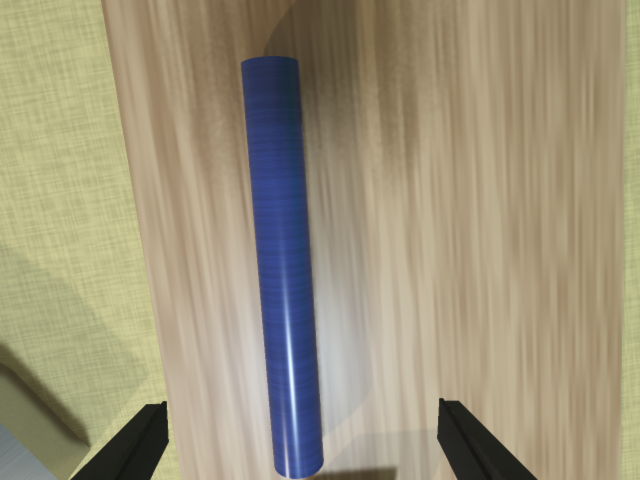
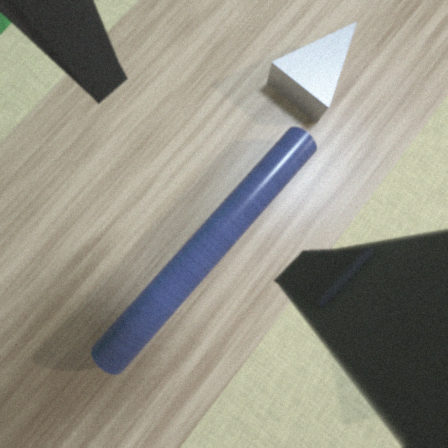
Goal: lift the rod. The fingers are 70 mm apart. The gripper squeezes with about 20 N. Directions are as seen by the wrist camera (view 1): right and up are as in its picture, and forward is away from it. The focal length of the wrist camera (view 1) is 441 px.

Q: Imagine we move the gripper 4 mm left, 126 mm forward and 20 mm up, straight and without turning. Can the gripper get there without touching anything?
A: No
